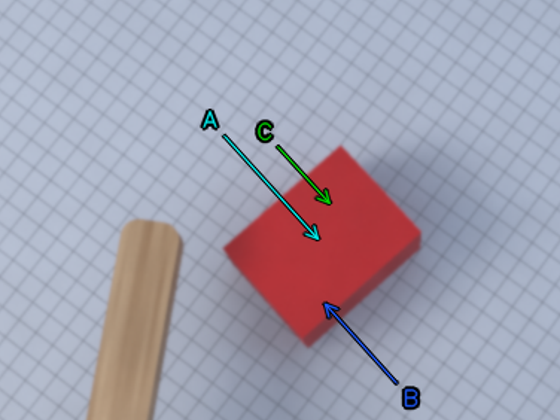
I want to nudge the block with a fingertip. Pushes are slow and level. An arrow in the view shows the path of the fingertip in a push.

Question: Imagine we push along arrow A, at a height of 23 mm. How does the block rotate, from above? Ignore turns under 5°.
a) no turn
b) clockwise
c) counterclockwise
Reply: a
